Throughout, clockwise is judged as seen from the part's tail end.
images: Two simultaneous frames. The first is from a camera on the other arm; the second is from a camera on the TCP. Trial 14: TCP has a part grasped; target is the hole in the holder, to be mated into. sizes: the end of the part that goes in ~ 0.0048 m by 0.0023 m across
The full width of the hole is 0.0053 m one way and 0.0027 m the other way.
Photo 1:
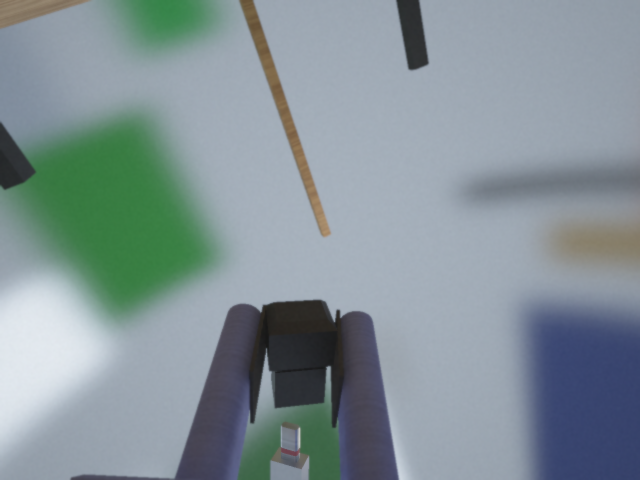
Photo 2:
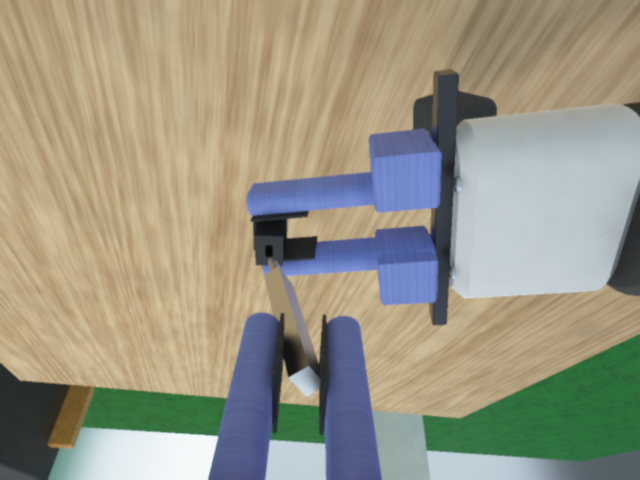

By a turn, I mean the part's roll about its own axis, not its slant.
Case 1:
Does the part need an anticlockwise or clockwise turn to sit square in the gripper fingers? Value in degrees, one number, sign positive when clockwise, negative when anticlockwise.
31

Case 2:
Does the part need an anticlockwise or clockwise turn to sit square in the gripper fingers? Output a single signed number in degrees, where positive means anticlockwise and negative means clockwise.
-31
